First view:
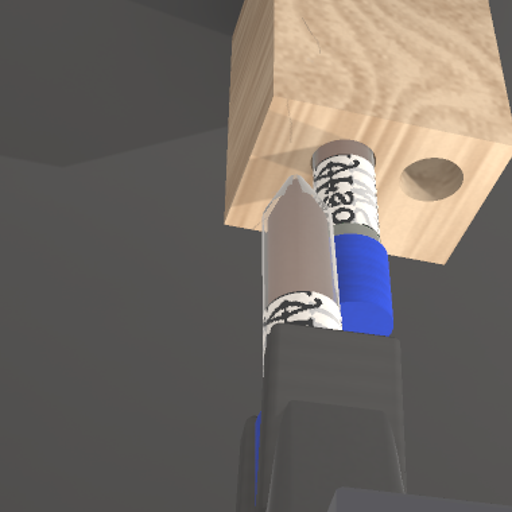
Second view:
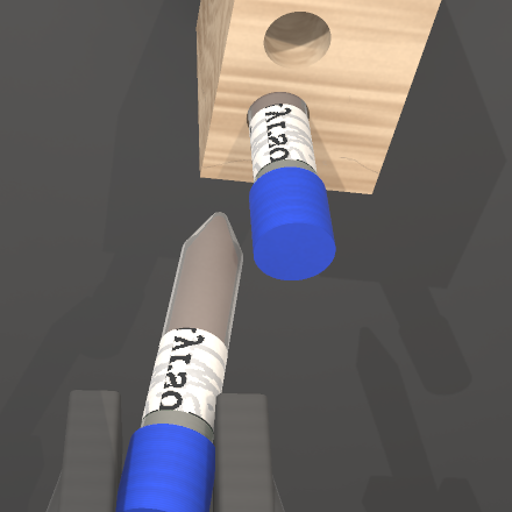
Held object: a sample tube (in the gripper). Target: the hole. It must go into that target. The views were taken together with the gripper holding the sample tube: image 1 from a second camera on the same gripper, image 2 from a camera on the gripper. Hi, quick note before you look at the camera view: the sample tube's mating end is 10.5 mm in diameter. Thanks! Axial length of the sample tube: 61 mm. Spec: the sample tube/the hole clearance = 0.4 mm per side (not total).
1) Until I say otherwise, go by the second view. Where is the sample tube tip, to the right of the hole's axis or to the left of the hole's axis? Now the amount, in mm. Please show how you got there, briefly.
Tip at (219, 217), hole at (297, 40)
Gap along the axis ≈ 15.4 mm
Pushed straight in, it lands at (217, 161)
Its miss has a component of 90.8 px left
Scale that way ≈ 5.68 px/mm
Offset = 90.8 / 5.68 = 16.0 mm
Final answer: Left, 16.0 mm

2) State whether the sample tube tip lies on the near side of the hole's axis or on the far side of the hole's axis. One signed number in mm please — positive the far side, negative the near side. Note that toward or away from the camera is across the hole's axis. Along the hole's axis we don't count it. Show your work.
The second view: tip at (219, 217), hole at (297, 40)
The first view: tip at (295, 181), hole at (431, 180)
Let g be the gap along the axis, d the offset away from the second view's camera, and s the offset to the right in the second view
s ≈ -16.0 mm
In the second view it looks 27.6 mm out along the axis: 0.55 g + 0.83 d + 0.07 s = 27.6
In the first view it looks -2.4 mm out along the axis: 0.74 g - 0.13 d + 0.66 s = -2.4
Solving: g = 15.3 mm, d = 24.4 mm
Final answer: 24.4
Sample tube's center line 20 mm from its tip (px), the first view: (299, 268)
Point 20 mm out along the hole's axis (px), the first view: (442, 270)
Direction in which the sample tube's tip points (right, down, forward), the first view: [-0.03, -0.60, 0.80]
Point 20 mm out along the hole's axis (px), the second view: (308, 112)
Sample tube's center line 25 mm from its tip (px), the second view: (198, 325)
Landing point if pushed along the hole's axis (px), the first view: (294, 112)

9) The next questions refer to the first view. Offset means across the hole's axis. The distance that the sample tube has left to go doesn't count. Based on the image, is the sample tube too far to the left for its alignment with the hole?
Yes

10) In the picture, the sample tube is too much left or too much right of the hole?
Too much left
